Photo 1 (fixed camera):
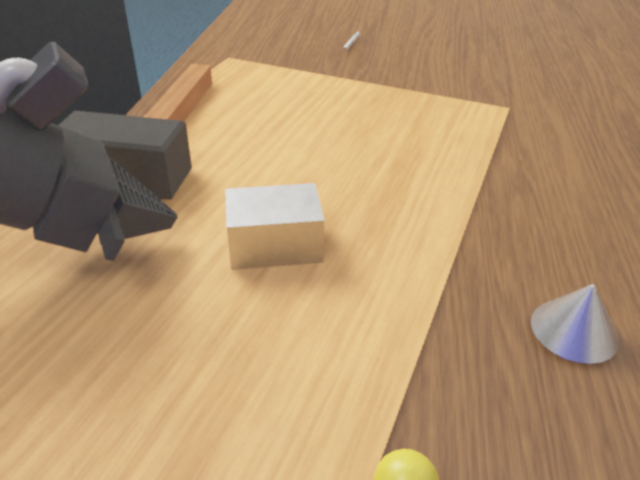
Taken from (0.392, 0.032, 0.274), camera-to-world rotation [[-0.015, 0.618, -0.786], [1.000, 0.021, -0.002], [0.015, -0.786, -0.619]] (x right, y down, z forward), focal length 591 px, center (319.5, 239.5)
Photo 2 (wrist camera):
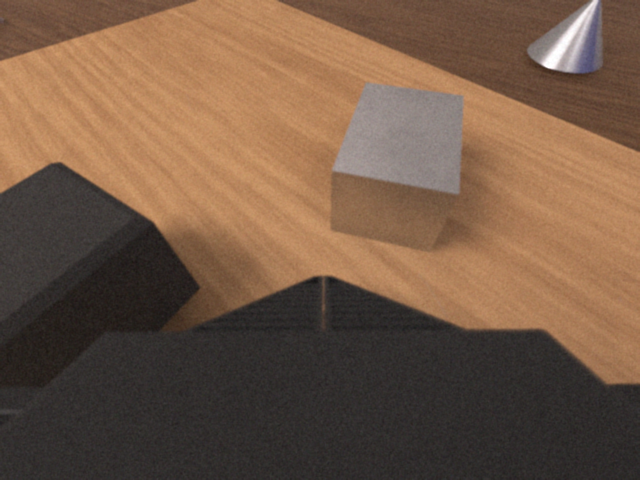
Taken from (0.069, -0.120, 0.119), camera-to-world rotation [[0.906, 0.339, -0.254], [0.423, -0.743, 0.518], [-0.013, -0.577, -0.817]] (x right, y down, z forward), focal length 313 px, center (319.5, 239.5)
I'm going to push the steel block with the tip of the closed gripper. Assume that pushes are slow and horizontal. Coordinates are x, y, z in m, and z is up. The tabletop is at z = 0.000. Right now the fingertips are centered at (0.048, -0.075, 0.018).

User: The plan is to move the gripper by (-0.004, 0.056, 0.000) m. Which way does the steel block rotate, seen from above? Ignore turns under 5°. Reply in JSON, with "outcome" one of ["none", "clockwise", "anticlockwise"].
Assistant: {"outcome": "clockwise"}
